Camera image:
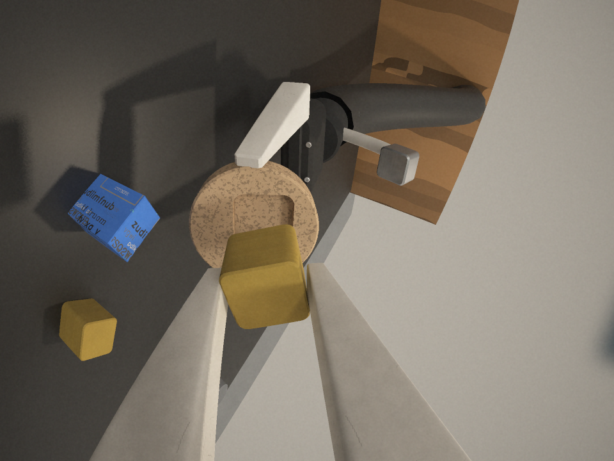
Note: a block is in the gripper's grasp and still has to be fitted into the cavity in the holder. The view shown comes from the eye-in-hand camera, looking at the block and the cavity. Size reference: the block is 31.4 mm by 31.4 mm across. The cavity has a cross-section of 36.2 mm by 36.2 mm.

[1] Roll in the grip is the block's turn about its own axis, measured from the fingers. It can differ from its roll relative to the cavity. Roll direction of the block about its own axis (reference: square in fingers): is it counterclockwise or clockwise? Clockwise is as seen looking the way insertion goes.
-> Counterclockwise
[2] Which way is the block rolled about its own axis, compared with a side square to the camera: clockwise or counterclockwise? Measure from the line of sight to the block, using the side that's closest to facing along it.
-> Counterclockwise
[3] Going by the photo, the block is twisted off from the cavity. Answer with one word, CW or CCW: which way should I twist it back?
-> CW
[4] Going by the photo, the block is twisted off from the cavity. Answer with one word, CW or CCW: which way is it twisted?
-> CCW
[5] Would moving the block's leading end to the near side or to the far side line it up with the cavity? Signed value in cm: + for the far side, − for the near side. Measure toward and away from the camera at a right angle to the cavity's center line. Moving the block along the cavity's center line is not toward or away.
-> 0.54
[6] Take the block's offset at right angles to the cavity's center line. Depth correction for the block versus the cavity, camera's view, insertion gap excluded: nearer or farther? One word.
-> farther
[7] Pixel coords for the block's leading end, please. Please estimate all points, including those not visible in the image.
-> [266, 256]
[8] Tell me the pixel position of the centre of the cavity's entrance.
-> [263, 222]
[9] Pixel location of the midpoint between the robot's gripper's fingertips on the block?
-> [266, 279]
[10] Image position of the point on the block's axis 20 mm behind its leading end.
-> [266, 283]
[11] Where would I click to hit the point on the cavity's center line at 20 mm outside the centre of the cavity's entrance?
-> [262, 239]
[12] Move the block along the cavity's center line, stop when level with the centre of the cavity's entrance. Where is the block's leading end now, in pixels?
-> [267, 214]
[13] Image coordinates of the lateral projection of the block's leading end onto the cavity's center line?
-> [261, 266]
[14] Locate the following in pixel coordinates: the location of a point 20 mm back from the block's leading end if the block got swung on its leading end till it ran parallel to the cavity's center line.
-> [266, 283]
